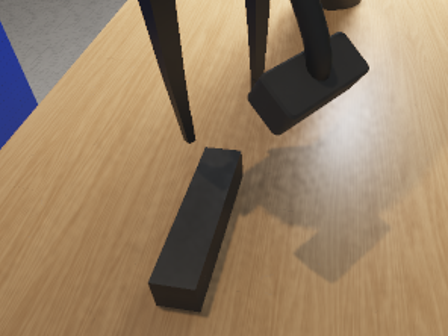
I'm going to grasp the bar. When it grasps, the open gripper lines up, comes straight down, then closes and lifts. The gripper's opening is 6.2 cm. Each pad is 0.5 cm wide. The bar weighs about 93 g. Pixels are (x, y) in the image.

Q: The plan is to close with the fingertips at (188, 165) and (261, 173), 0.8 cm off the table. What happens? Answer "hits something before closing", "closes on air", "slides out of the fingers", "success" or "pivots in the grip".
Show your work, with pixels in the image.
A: Way in: clear.
The fingers overlap it by 1.9 cm from their tips.
Width at the pads: 2.9 cm
Once gripped, the pads press on it head-on.
Weight: about 93 g
Center of mass: (203, 219), 6.1 cm horizontally from the middle of where it's gripped
The pads can hold that.
Answer: success
